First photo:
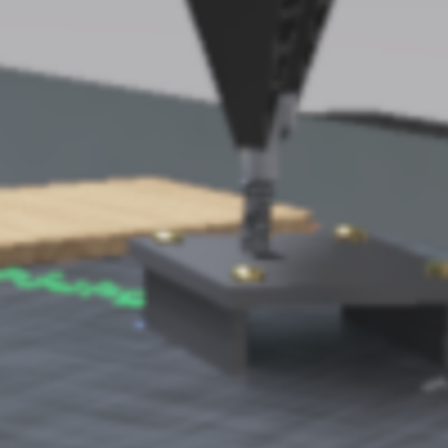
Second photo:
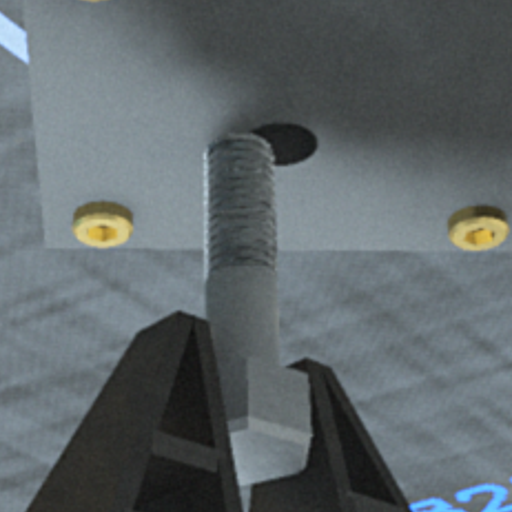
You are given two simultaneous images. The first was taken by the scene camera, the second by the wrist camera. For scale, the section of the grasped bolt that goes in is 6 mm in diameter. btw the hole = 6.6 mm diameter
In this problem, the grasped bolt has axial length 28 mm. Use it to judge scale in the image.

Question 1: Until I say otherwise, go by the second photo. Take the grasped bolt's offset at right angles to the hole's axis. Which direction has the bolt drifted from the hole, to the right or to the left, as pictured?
It has drifted to the left.

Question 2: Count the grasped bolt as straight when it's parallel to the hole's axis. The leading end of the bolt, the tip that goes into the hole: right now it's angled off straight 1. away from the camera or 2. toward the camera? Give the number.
1

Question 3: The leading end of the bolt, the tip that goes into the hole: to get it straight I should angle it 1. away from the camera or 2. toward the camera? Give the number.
2
